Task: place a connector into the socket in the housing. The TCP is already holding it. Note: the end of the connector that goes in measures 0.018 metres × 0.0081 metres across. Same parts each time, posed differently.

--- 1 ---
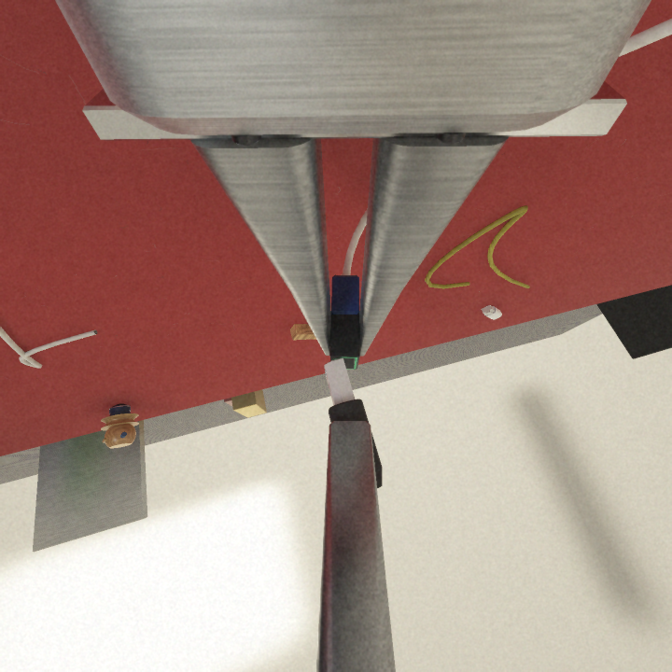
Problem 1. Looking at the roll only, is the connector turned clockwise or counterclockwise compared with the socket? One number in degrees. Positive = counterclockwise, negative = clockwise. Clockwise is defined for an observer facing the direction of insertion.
-3

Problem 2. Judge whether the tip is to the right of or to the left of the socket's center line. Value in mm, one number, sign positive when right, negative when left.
-5.0
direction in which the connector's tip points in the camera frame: [-0.26, -0.90, 0.36]

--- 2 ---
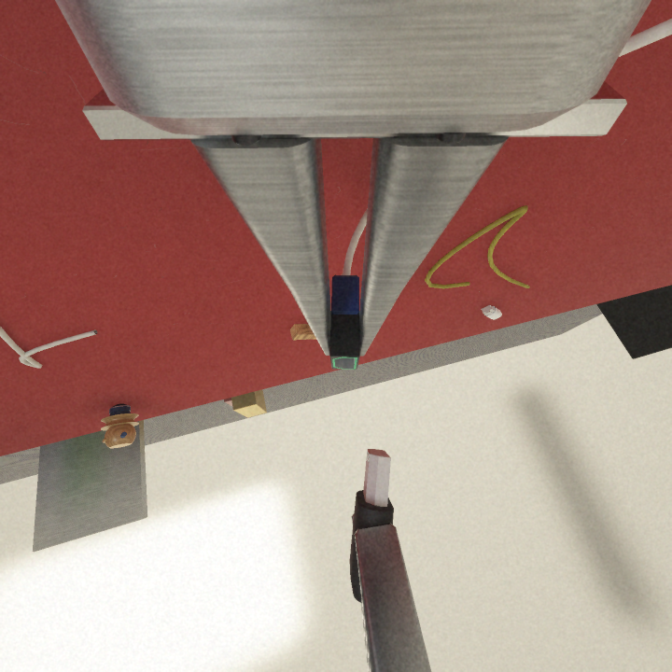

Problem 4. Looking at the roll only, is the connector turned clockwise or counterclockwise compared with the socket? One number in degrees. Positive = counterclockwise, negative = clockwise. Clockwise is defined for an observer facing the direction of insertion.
-1

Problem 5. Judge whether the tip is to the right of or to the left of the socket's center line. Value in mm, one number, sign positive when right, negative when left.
14.1
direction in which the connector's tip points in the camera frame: [0.12, -0.97, 0.21]
